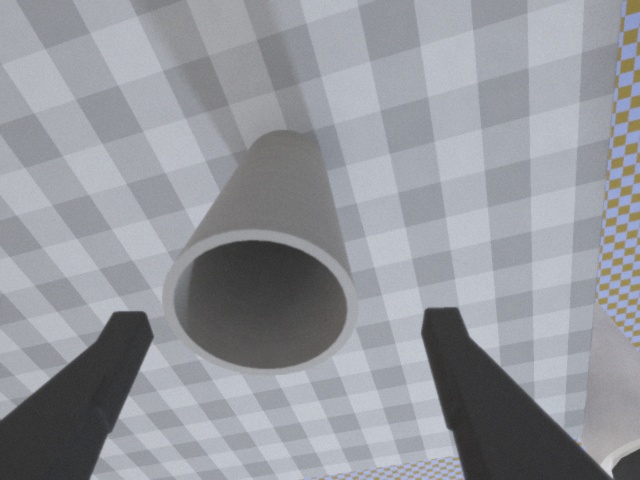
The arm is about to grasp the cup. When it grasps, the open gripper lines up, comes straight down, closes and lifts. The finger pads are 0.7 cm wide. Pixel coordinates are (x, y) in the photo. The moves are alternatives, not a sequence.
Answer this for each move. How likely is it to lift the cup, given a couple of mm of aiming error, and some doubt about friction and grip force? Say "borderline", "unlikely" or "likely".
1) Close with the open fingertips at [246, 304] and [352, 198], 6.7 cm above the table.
likely
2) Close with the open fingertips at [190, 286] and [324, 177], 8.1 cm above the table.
likely
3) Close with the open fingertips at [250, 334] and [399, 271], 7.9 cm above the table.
unlikely
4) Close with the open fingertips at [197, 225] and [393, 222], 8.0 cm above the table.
unlikely
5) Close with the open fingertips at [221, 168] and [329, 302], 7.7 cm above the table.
likely
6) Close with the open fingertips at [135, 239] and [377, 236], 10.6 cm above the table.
unlikely
